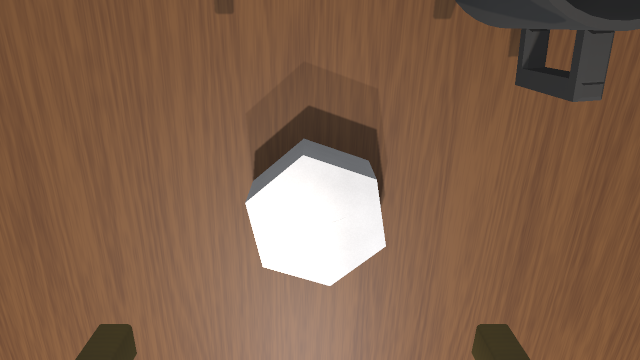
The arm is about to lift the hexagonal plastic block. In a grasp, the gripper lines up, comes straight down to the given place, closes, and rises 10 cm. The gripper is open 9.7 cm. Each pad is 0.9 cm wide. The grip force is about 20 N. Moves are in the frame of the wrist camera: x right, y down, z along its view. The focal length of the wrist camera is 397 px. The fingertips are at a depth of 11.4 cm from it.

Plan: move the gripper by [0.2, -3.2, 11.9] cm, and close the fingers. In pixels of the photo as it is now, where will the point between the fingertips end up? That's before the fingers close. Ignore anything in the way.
[317, 202]

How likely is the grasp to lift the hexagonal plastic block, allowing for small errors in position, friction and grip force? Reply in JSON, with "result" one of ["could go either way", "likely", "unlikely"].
{"result": "likely"}
